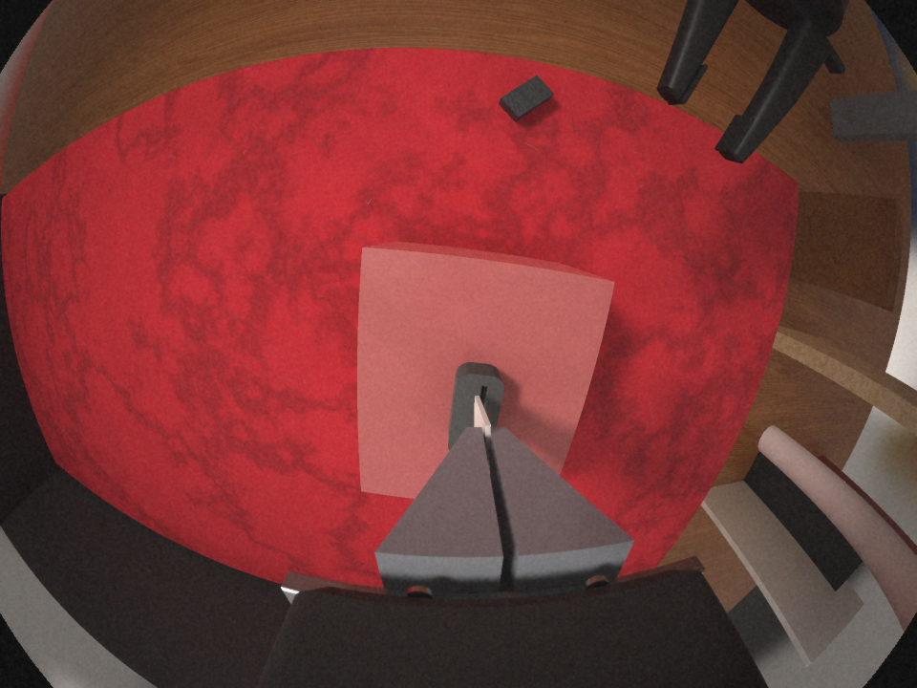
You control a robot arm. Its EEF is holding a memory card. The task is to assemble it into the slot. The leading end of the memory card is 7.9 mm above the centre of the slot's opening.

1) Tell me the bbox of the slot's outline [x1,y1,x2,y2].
[475, 386, 487, 429]
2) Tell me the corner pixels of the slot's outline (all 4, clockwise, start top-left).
[482, 386], [487, 387], [480, 429], [475, 428]
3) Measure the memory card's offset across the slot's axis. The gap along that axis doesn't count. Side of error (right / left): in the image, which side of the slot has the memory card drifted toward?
Left
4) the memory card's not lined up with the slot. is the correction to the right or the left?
to the right
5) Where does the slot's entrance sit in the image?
[481, 408]
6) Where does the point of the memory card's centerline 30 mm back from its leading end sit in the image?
[486, 449]
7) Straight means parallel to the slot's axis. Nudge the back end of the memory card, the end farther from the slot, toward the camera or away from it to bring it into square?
Away from it
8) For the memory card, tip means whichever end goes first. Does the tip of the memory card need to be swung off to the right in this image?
Yes.
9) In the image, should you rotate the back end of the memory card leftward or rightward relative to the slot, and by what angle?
Leftward, 5°
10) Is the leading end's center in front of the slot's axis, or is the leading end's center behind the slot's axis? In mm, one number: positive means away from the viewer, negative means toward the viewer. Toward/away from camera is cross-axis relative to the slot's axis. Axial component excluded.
0.5
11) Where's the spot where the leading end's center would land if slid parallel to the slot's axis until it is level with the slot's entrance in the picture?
[475, 410]
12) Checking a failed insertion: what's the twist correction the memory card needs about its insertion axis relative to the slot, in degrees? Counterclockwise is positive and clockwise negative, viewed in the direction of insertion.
-7°
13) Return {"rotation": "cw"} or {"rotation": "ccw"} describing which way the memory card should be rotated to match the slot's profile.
{"rotation": "cw"}
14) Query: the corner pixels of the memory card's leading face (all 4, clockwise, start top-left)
[474, 395], [478, 395], [478, 440], [473, 440]
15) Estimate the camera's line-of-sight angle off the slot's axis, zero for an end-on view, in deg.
31°
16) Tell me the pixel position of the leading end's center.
[476, 418]
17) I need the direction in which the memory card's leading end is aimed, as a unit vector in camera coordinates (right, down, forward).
[-0.09, -0.21, 0.97]
